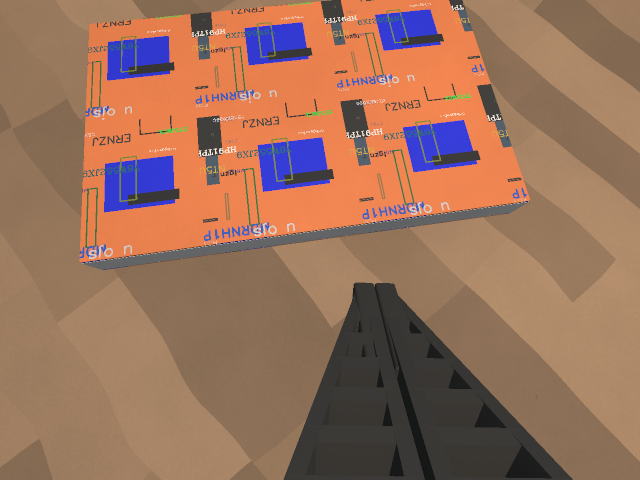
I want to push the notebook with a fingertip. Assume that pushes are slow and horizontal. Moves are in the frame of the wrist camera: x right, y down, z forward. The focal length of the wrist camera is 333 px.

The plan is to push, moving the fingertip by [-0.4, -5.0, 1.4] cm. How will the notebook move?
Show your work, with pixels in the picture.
The push goes from [371, 305] to [356, 164].
In the picture, it goes mostly up.
The center of mass is at [295, 117].
The push's line passes right of the center of mass.
Pushing up, right of the center of mass, turns it counterclockwise.
Answer: It slides, and turns counterclockwise by about 10° (seen from above).

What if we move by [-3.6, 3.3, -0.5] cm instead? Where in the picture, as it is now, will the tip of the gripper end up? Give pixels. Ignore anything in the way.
[258, 414]
